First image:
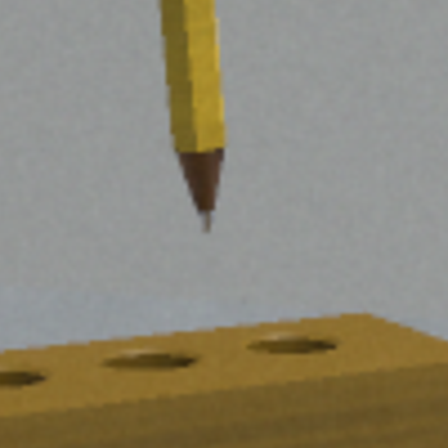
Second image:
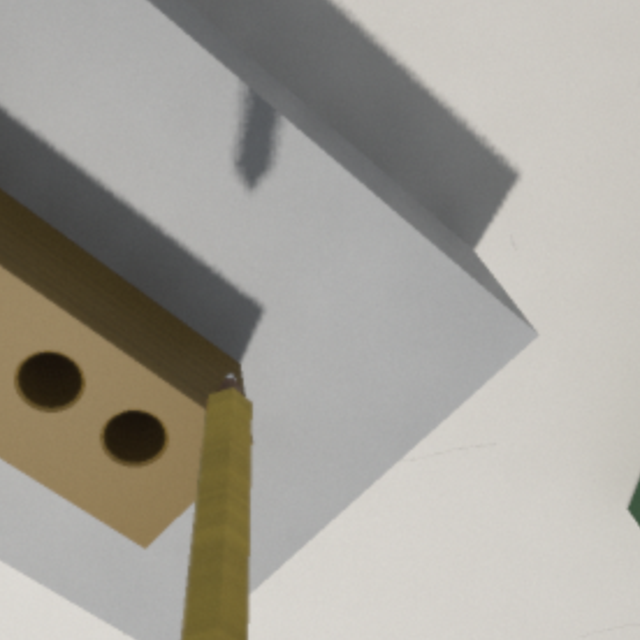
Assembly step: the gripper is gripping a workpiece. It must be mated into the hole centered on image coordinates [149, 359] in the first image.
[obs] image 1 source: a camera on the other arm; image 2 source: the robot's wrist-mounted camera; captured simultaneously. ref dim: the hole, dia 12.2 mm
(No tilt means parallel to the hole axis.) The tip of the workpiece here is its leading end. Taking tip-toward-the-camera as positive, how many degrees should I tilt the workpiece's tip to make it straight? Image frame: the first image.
4 degrees
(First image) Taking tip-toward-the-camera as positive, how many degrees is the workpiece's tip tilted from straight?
-4 degrees
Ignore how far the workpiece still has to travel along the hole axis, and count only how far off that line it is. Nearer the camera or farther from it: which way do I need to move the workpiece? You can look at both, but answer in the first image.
Nearer the camera.
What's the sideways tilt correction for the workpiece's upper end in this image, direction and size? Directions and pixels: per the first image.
Right, 5°
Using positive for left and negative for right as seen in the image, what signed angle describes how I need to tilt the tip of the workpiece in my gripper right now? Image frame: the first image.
5°
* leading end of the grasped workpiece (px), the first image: [207, 231]
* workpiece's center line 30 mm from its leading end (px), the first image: [188, 22]
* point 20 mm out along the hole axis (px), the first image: [148, 205]
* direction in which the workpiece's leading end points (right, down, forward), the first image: [0.05, 0.97, 0.22]
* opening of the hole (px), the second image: [49, 382]
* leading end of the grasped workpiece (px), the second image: [230, 376]
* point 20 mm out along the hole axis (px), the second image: [38, 439]
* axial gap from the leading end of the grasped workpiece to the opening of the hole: 11 mm
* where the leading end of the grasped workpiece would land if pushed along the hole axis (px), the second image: [226, 346]
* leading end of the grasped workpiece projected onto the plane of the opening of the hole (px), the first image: [207, 308]
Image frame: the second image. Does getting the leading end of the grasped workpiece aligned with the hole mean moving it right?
no
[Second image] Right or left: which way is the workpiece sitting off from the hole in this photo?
right
